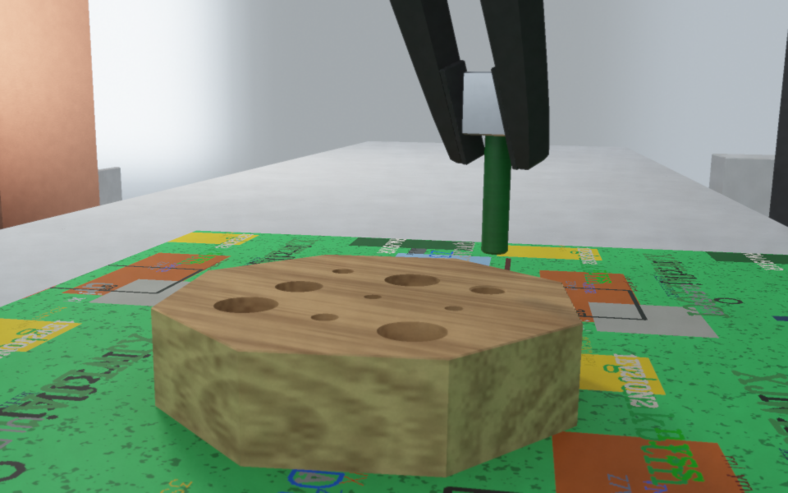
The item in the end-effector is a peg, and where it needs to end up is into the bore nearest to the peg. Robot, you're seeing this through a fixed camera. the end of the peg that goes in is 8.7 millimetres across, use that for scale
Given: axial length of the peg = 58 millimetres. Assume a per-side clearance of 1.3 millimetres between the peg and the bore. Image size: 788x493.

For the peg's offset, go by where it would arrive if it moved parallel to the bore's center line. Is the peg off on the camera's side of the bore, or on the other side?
the other side

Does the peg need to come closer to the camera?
Yes.

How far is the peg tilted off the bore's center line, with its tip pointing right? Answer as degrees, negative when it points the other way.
0.0

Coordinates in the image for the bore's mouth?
(488, 289)

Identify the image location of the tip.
(494, 252)

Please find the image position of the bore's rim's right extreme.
(505, 290)

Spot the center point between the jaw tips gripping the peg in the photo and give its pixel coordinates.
(498, 161)

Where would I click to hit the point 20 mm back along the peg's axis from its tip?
(496, 191)

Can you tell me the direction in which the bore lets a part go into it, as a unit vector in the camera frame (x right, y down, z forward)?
[-0.01, 0.98, 0.19]

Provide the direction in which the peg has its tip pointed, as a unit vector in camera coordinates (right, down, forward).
[-0.01, 0.98, 0.19]

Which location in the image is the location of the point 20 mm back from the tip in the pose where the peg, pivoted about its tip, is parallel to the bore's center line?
(496, 191)

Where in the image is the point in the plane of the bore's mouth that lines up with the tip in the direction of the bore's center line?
(493, 288)

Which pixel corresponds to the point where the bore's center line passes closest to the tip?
(489, 253)

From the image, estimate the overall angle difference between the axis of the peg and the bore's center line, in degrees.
0.0
